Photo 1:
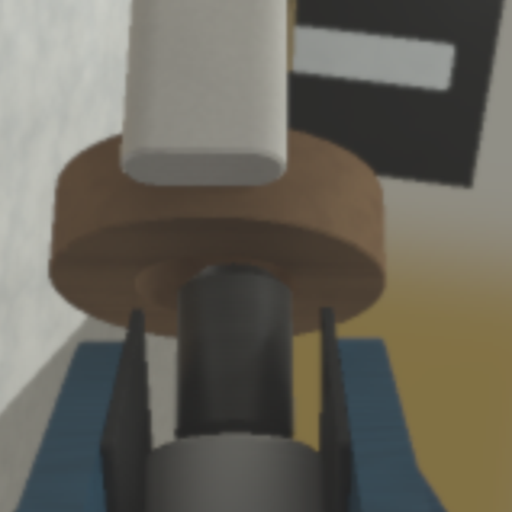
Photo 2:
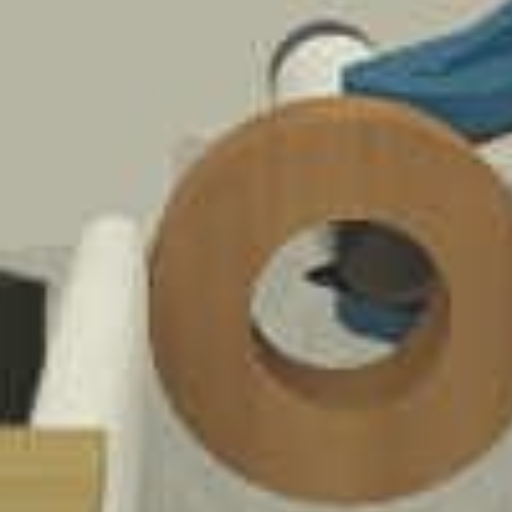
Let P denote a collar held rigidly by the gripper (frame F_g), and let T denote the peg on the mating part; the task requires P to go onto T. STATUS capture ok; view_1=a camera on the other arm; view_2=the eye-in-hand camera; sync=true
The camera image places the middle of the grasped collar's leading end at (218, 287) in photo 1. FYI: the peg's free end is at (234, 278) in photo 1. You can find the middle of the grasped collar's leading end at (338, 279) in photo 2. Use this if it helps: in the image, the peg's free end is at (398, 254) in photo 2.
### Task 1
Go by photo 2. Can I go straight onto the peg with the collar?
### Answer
No. Shift the collar 6 mm right. Then guide it straight on.
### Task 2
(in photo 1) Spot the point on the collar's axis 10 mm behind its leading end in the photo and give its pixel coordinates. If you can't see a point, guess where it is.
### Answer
(220, 208)
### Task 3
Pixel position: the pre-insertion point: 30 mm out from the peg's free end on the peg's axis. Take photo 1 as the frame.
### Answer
(234, 43)
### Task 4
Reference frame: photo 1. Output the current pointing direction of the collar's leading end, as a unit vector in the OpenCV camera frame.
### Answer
[-0.01, 0.93, -0.36]
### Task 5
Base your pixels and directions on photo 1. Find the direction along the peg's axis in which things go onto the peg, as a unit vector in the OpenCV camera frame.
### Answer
[0.01, 0.93, -0.37]
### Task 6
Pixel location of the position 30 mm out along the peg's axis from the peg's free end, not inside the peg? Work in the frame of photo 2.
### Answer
(449, 380)
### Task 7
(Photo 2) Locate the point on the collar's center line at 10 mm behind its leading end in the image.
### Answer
(350, 315)
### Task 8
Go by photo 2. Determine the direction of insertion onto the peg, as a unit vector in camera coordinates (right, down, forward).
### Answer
[0.00, -0.19, 0.98]
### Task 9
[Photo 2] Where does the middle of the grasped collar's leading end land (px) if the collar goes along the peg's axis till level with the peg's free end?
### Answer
(336, 273)
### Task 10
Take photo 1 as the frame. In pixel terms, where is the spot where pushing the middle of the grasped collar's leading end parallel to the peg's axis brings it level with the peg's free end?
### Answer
(218, 300)
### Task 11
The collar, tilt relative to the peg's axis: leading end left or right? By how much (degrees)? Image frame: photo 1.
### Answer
left, 1.1°
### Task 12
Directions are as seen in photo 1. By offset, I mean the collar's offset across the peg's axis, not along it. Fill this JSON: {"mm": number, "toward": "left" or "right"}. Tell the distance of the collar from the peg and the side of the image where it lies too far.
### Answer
{"mm": 2, "toward": "left"}
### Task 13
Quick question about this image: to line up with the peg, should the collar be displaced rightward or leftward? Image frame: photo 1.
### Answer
It should be displaced rightward.
